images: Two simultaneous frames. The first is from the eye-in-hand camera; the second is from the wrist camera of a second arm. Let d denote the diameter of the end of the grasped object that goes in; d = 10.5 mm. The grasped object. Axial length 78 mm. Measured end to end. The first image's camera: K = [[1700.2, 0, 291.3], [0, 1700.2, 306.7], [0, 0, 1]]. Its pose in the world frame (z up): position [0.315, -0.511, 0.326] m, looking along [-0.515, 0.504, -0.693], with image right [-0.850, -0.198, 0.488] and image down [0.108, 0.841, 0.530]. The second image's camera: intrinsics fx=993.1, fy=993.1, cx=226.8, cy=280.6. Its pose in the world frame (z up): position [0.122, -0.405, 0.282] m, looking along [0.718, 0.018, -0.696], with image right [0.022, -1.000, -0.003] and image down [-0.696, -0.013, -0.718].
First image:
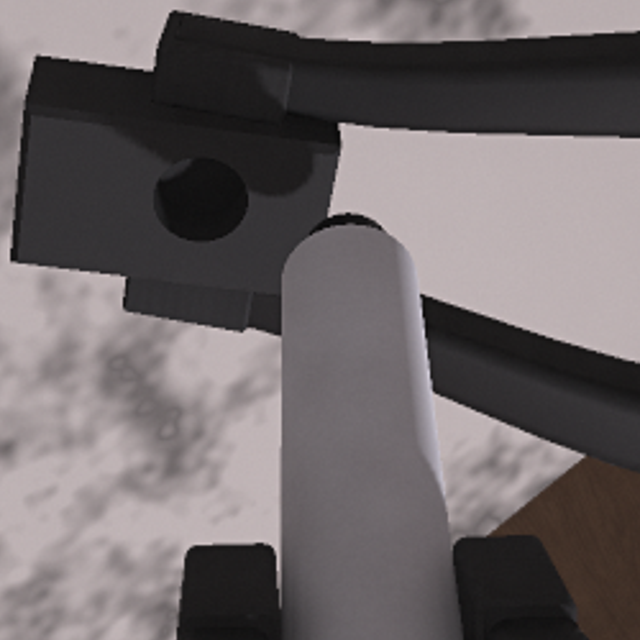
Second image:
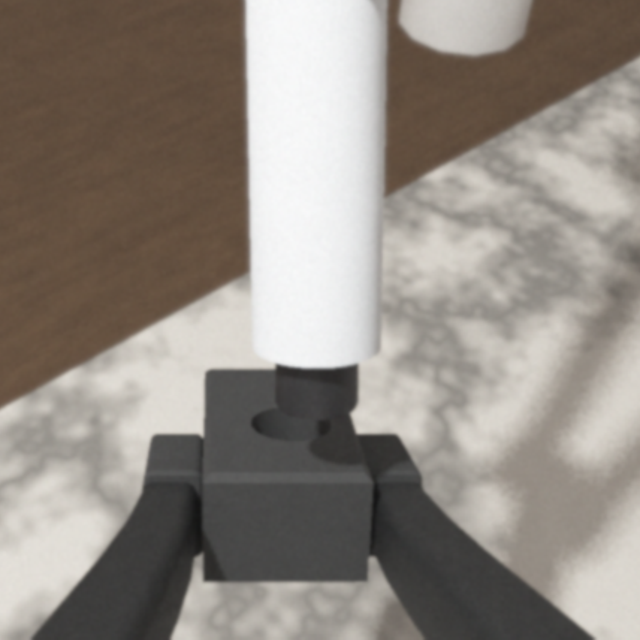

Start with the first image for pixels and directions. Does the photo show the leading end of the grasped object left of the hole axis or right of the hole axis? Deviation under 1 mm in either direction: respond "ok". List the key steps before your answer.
Leading end at (347, 248), hole at (200, 200)
Gap along the axis ≈ 10.7 mm
Pushed straight in, it lands at (341, 207)
Its miss has a component of 140.6 px right
Scale that way ≈ 7.94 px/mm
Offset = 140.6 / 7.94 = 17.7 mm
So: right
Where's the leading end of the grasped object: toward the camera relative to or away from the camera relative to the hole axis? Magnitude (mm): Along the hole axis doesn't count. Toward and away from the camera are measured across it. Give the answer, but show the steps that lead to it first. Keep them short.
The first image: leading end at (347, 248), hole at (200, 200)
The second image: leading end at (316, 404), hole at (291, 423)
Let g be the gap along the axis, d the offset away from the first image's camera, and s the offset to the right in the first image
s ≈ 17.7 mm
In the first image it looks 5.5 mm out along the axis: 0.47 g + 0.88 d - 0.08 s = 5.5
In the second image it looks 2.5 mm out along the axis: 0.91 g - 0.12 d - 0.4 s = 2.5
Solving: g = 10.8 mm, d = 2.1 mm
So: 2.1 mm away
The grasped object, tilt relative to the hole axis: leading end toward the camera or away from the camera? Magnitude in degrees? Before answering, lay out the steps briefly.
If it were straight, the grasped object would be seen about 30° from end-on
It's seen about 31° from end-on
Its rear end leans 31 - 30 = 1° away from the camera, so its leading end points toward the camera
So: 1 degree toward
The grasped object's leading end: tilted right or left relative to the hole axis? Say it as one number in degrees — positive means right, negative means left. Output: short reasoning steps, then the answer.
Leading end at (347, 248)
50 mm back along its center line: (363, 515)
If it were straight, that would be at (381, 504)
The difference has a component of 17.6 px left
At about 10.4 px/mm, that's 17.6 / 10.4 = 1.7 mm
Its rear end leans asin(1.7 / 50) = 2° that way, so its leading end points right
So: 2
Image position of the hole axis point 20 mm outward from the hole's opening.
(199, 280)
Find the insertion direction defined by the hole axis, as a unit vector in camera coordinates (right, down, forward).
[-0.04, -0.52, 0.85]
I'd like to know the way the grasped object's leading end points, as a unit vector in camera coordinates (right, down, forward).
[0.00, -0.54, 0.84]
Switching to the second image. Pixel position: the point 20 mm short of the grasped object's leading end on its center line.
(316, 251)
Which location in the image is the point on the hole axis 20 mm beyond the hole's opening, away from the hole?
(294, 293)
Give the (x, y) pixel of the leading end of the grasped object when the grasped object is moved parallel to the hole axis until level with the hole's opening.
(314, 480)
